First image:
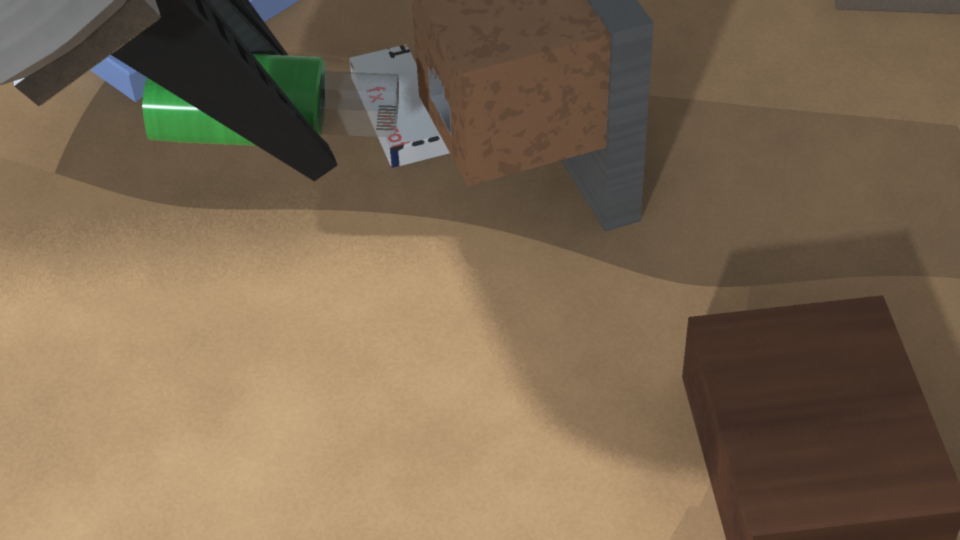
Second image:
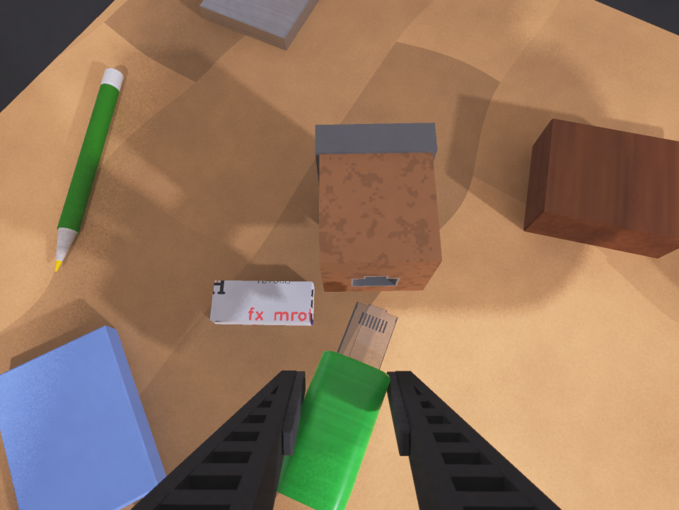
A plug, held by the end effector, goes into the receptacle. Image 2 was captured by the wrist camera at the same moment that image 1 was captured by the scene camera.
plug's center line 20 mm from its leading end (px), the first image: (296,101)
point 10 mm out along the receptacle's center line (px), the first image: (392,114)
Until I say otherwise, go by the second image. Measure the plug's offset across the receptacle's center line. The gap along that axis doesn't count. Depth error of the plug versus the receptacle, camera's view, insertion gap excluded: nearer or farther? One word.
nearer
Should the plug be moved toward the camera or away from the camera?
away from the camera
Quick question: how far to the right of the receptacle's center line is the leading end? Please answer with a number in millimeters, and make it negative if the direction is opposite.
0.2
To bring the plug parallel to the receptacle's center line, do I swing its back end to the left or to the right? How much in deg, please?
right, 22 degrees
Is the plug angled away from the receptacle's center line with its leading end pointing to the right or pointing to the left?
right
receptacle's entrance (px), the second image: (374,282)
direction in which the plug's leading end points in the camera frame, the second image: [0.37, -0.86, 0.35]
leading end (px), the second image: (376,312)
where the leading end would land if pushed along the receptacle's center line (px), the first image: (439,94)
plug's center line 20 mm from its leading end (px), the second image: (350,383)
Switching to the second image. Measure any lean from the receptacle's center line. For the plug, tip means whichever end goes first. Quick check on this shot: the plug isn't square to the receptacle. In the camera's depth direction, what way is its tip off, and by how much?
Away from the camera, 5°
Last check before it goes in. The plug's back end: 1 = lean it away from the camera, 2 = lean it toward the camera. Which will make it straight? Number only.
1
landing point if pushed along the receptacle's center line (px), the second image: (375,280)
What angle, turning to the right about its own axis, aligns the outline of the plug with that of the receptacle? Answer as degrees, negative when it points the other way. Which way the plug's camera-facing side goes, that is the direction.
0
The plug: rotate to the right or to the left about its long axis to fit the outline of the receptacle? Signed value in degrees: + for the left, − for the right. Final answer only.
0
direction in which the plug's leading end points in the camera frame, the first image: [1.00, 0.04, 0.00]
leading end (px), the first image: (397,105)
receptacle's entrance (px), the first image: (439,101)
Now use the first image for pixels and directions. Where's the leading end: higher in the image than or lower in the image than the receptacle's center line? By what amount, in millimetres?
higher, 1.4 mm
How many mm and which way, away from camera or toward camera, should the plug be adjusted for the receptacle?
1.3 mm away from the camera.
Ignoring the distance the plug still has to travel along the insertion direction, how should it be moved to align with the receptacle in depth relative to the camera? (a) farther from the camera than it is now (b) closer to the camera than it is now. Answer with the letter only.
a
